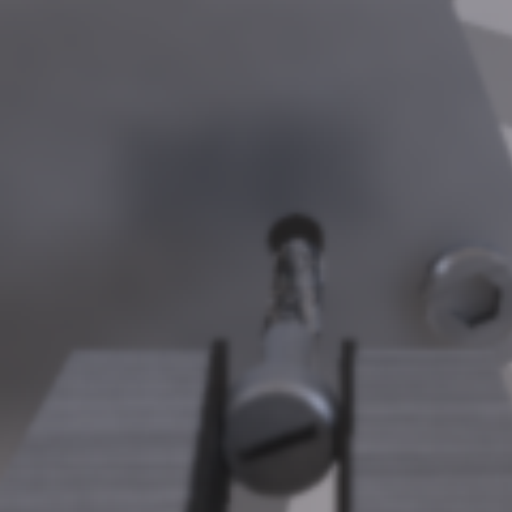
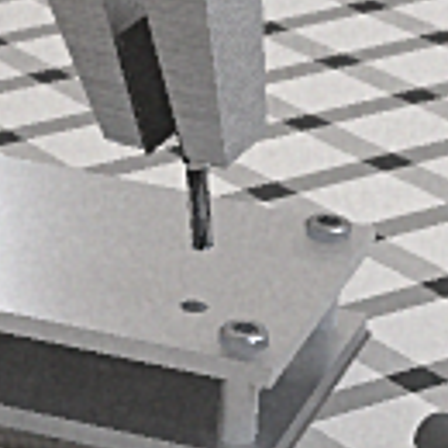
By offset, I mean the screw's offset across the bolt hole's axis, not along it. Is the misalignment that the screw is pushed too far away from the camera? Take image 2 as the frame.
Yes
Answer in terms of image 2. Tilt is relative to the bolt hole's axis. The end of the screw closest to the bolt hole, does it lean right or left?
It leans right.
